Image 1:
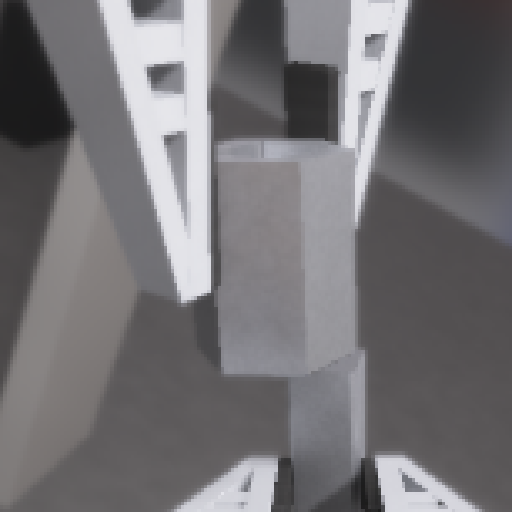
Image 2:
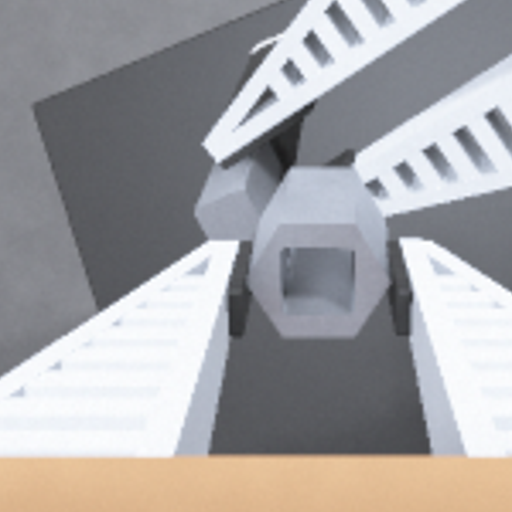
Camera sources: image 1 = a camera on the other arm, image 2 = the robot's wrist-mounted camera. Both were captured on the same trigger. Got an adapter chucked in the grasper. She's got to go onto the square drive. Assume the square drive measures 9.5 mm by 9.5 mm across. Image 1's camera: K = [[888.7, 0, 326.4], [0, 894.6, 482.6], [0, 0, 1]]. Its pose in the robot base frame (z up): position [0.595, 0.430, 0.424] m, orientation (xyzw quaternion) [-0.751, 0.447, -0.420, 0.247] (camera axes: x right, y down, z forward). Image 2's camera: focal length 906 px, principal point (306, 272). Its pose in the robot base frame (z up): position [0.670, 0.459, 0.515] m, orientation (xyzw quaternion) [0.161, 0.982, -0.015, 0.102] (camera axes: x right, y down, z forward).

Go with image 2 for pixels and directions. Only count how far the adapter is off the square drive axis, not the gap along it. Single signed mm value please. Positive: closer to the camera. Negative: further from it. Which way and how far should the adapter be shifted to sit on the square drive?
-7

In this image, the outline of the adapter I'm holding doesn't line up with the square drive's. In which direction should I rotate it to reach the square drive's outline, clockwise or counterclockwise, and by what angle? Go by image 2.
Counterclockwise, 25°.
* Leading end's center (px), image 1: (276, 351)
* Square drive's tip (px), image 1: (326, 358)
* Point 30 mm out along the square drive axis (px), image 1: (319, 127)
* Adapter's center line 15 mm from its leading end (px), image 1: (269, 225)
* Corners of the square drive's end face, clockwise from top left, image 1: (299, 346), (364, 348), (354, 372), (285, 369)
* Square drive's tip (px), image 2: (231, 223)
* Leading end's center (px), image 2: (322, 218)
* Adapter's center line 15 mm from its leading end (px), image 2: (319, 257)
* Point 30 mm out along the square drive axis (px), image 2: (204, 307)
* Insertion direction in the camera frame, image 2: [0.04, -0.43, 0.90]
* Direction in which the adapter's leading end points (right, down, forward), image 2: [0.05, -0.42, 0.90]
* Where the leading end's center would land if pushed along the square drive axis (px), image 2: (323, 203)
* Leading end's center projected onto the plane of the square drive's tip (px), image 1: (278, 401)
